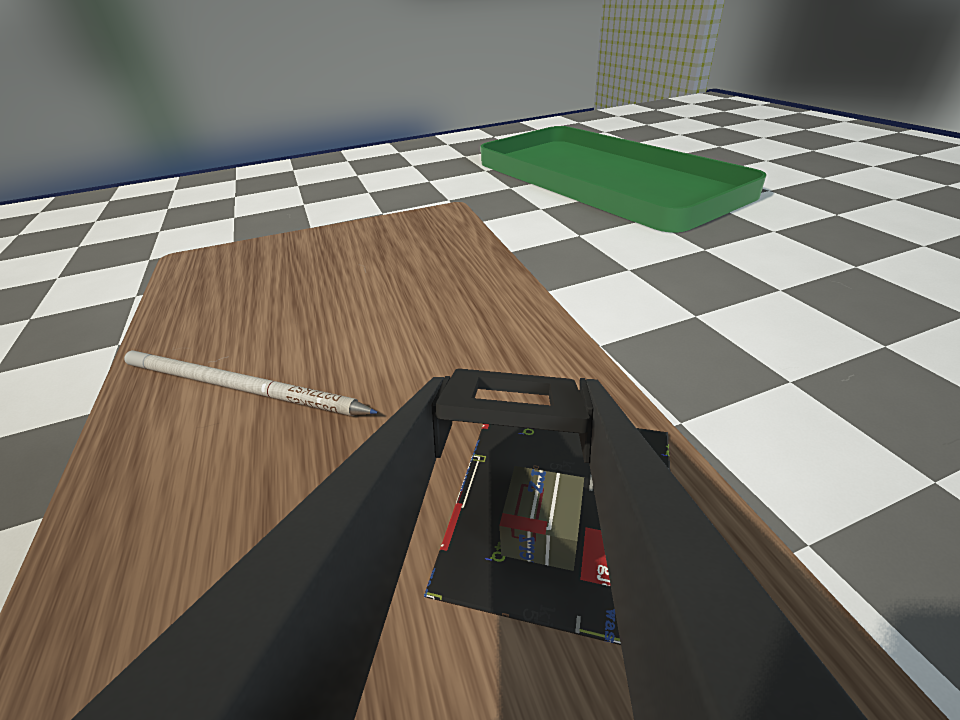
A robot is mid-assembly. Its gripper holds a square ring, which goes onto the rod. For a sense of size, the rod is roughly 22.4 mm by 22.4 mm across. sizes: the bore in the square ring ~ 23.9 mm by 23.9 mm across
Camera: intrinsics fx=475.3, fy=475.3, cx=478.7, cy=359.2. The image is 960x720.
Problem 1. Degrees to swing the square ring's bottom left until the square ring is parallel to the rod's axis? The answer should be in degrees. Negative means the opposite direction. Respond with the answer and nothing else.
-5
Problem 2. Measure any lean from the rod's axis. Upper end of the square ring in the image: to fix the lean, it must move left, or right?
left
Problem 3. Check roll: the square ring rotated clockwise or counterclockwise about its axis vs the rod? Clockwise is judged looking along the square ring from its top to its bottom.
counterclockwise
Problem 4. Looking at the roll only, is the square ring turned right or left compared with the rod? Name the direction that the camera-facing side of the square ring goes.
right
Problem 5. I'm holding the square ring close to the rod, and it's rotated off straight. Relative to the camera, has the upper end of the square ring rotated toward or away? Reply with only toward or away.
away
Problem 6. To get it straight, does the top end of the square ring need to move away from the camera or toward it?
Toward
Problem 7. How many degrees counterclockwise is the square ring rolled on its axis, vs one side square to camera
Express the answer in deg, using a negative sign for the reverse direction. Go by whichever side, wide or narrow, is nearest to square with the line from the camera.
0
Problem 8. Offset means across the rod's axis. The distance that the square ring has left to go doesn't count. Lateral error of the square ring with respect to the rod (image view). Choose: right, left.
Left
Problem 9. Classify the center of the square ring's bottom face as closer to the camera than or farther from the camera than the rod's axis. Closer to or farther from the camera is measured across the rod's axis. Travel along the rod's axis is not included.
farther
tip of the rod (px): [543, 500]
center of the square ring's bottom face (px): [512, 403]
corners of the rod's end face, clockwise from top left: [514, 465], [584, 477], [577, 541], [499, 525]
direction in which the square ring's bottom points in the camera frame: [-0.07, 0.97, 0.22]
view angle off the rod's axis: 35°
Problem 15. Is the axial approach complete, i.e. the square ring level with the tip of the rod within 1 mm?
no
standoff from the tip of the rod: 20.8 mm
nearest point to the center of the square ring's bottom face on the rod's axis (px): [545, 455]
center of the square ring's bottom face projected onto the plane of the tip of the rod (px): [513, 447]
